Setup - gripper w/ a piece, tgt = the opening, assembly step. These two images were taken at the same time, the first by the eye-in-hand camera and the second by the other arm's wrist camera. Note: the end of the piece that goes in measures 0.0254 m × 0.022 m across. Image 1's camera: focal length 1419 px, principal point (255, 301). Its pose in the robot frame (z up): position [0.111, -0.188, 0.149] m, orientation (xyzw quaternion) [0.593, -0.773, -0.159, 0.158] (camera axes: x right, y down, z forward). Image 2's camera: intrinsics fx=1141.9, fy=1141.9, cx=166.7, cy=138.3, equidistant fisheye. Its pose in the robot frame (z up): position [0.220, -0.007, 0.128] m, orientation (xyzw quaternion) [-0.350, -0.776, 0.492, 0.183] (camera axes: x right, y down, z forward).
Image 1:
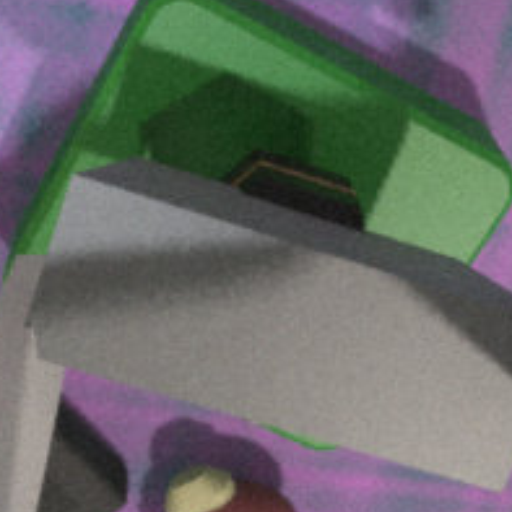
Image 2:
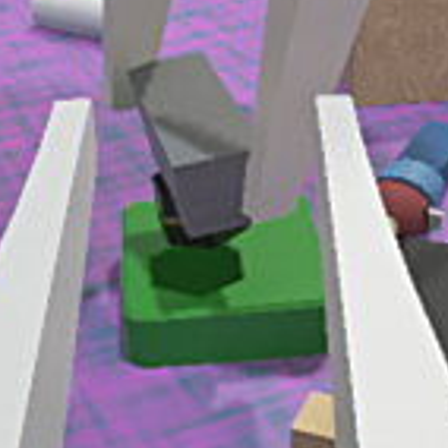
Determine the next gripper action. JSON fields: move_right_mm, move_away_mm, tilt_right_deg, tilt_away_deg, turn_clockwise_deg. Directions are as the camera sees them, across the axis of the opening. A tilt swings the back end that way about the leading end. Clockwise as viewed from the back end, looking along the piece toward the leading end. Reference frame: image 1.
{"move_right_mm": -4.8, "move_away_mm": -7.3, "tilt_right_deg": -1, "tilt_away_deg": 4, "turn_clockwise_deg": 10}
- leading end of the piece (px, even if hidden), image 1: (273, 235)
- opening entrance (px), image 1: (228, 169)
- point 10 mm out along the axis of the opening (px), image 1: (231, 196)
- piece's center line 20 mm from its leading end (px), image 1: (286, 291)
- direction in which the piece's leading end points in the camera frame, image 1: [-0.07, -0.37, 0.92]
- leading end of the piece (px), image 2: (204, 225)
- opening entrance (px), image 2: (196, 267)
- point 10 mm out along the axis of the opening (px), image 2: (194, 234)
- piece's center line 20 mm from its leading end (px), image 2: (196, 157)
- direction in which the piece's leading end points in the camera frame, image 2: [0.12, 0.88, 0.47]
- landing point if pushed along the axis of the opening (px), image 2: (205, 249)
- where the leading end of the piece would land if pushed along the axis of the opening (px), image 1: (269, 214)
